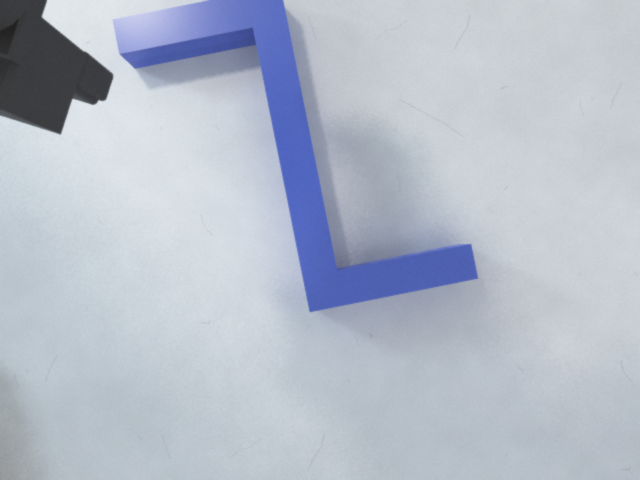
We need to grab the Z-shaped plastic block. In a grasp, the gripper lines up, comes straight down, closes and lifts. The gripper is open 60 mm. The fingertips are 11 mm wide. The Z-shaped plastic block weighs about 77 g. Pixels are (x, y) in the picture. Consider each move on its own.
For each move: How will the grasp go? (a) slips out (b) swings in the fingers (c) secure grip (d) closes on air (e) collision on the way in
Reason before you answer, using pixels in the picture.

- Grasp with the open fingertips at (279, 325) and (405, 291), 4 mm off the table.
Way in: a finger hits the Z-shaped plastic block at (424, 278).
Answer: e

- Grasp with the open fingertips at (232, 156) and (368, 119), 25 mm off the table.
Way in: clear.
Between the pads: nothing. They close 4 mm short of it.
Answer: d
